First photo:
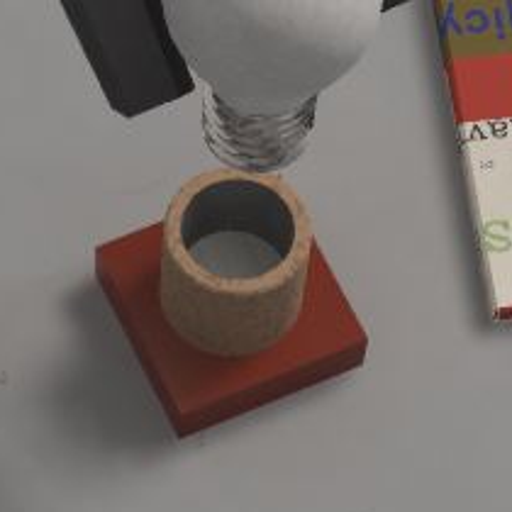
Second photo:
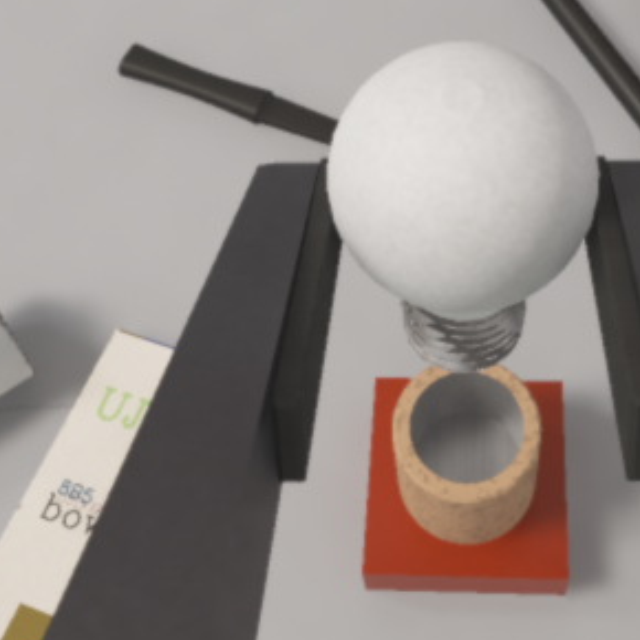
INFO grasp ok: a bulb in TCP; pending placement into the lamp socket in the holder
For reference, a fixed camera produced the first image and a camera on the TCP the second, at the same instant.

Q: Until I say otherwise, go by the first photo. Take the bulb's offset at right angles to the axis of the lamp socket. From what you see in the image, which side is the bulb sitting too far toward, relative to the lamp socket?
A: The right
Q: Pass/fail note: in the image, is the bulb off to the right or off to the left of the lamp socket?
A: Off to the right
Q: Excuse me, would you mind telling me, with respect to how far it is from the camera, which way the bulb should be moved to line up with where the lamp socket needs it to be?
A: Farther from the camera
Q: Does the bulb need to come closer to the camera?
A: No.
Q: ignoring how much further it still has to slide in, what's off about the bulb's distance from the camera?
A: it's too close
